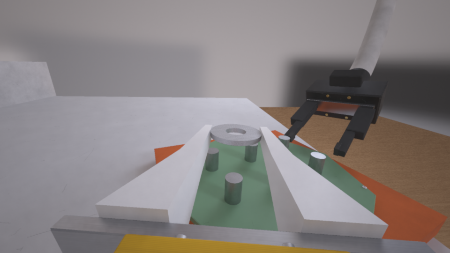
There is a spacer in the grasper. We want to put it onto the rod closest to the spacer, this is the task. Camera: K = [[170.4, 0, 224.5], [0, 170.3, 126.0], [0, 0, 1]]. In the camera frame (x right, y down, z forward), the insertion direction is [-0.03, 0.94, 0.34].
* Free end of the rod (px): (233,177)
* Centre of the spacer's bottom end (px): (235,135)
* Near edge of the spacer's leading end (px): (234,145)
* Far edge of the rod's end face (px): (234,172)
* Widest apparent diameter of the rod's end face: 18 px
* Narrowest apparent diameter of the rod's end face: 11 px
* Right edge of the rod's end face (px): (242,178)
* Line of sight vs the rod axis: 54°
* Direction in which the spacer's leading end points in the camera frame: [-0.05, 0.95, 0.30]
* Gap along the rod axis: 0.0449 m
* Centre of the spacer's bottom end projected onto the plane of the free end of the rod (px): (233,177)
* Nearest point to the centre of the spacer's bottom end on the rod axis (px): (236,135)
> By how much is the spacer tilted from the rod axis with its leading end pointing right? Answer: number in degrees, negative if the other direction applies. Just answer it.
-1
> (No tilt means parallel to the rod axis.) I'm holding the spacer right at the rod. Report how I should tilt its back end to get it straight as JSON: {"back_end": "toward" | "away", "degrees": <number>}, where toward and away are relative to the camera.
{"back_end": "toward", "degrees": 2}
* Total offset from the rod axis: 0.0009 m
